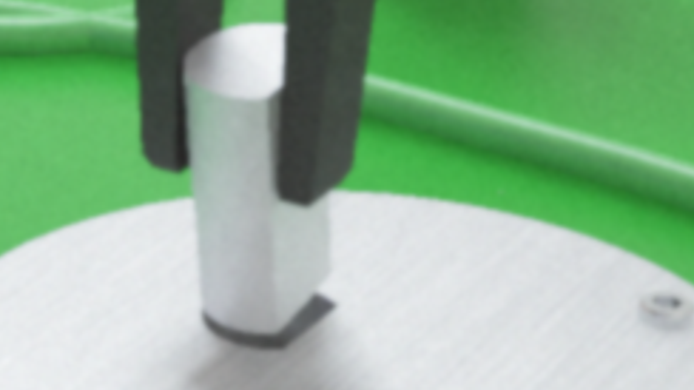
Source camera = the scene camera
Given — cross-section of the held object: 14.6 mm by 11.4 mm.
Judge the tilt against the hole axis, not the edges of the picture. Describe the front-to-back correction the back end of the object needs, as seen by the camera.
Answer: Leaning away from the camera
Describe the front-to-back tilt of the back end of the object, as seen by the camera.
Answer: Leaning toward the camera
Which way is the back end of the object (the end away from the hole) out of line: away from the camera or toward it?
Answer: Toward it
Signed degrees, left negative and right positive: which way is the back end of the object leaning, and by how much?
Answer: -4.5°
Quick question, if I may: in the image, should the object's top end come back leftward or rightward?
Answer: It should come back 4.5° rightward.
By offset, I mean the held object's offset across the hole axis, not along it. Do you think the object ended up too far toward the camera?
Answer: No
